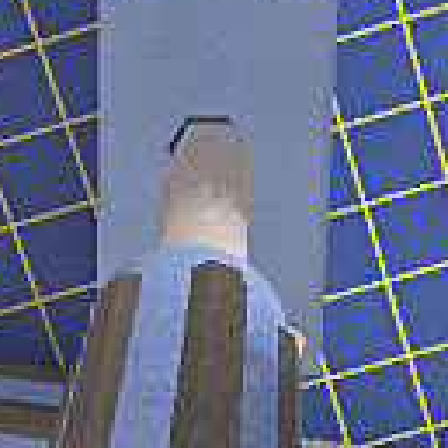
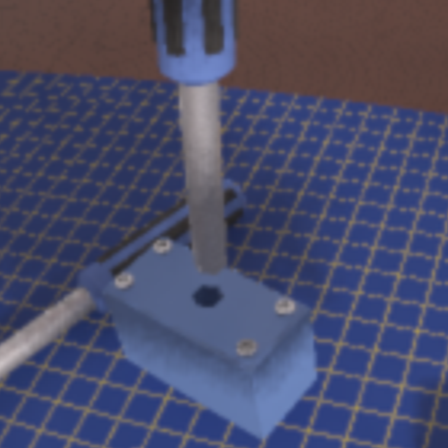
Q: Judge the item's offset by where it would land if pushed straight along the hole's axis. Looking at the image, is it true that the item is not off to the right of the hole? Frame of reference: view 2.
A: No

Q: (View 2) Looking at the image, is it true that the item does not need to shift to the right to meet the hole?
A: Yes

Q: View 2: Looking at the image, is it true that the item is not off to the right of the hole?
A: No

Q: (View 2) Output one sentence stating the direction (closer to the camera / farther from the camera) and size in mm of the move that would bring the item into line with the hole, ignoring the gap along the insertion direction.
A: Move it 3 mm farther from the camera.

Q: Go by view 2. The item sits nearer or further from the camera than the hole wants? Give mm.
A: Nearer, 3 mm.

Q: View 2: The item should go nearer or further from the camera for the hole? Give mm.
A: Further, 3 mm.

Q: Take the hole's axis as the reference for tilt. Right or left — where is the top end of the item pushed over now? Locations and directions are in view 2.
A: It is pushed over to the right.

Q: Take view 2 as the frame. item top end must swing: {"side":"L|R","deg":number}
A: {"side":"L","deg":5}
